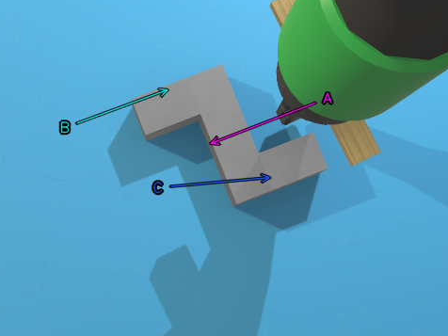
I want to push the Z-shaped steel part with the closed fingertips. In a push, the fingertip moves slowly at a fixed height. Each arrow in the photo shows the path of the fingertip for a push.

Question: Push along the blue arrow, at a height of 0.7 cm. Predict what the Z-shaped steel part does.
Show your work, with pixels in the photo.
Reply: The push goes from (170, 186) to (269, 177).
In the photo, it goes mostly right.
The center of mass is at (227, 136).
The push's line passes below the center of mass.
Pushing right, below the center of mass, turns it counterclockwise.
Answer: It slides, and turns counterclockwise by about 35° (seen from above).
